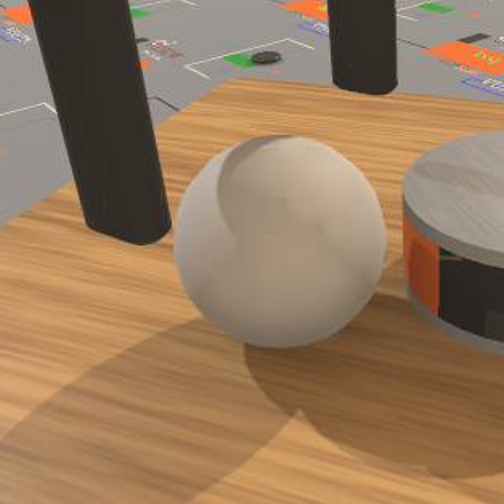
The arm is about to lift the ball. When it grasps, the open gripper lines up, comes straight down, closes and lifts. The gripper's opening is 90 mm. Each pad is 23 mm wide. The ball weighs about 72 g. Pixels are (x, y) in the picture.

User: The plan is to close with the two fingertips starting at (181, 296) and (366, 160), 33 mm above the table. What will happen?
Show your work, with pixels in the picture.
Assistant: Way in: clear.
The fingers overlap it by 28 mm from their tips.
Width at the pads: 59 mm
Once gripped, the pads press on it about 10° from head-on.
Weight: about 72 g
Center of mass: (281, 241), 3 mm horizontally from the middle of where it's gripped
The pads can hold that.
Answer: It's held firmly, and lifts cleanly.
